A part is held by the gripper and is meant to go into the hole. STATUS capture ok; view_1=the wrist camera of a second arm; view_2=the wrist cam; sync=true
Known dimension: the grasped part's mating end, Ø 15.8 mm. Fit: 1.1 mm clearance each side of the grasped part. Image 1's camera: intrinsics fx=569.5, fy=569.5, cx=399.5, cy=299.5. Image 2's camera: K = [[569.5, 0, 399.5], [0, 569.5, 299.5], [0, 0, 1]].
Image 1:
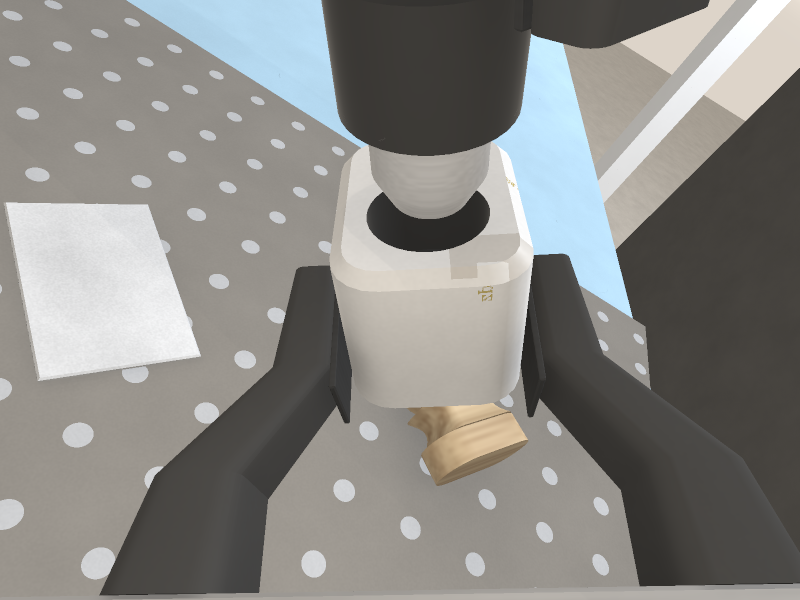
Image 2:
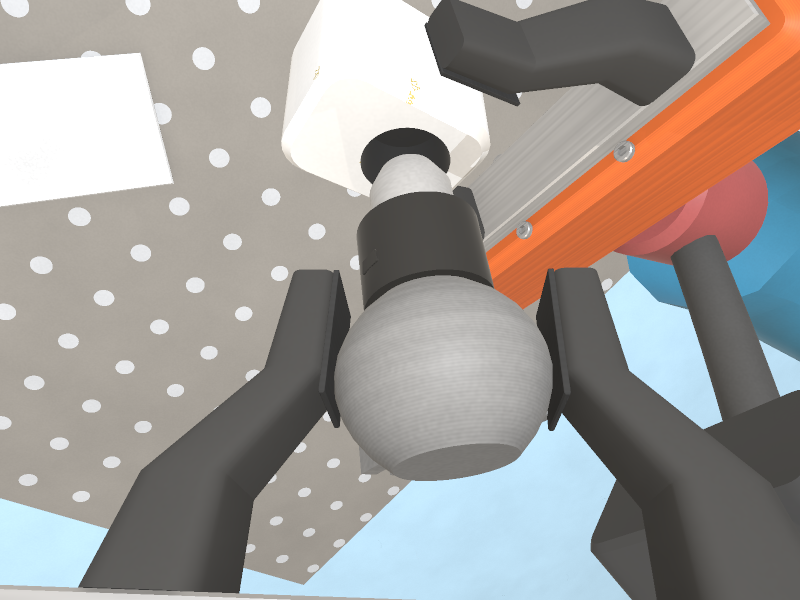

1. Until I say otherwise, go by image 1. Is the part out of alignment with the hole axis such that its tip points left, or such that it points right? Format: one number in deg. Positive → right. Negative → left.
-2
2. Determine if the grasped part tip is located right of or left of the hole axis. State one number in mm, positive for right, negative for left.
0.4
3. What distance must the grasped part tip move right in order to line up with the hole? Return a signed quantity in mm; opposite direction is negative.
-0.4
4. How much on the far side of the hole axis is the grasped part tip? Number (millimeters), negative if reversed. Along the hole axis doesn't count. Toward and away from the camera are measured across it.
-0.1
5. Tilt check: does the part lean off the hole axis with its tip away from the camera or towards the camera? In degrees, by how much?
5° away
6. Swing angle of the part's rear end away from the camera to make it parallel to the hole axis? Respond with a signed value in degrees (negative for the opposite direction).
5
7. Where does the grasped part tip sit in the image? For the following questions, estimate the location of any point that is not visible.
(429, 192)
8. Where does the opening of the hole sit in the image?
(427, 212)
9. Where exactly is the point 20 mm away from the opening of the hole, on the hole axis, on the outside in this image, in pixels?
(421, 77)
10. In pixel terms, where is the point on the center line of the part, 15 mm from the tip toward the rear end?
(428, 95)
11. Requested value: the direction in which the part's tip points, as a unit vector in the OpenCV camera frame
[0.05, 0.64, 0.77]
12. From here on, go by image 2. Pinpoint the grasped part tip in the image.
(407, 174)
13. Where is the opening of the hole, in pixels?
(405, 163)
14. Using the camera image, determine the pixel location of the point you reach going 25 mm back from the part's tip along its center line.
(425, 280)
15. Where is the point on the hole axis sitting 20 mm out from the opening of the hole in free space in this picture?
(408, 242)
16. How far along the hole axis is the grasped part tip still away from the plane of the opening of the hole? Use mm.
3.4 mm
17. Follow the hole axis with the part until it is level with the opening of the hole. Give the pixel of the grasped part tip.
(406, 162)
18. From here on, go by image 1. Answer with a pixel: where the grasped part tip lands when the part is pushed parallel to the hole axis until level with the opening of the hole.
(430, 212)
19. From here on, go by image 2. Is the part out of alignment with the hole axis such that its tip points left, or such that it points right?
left
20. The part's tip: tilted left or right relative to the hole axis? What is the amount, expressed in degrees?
5° left
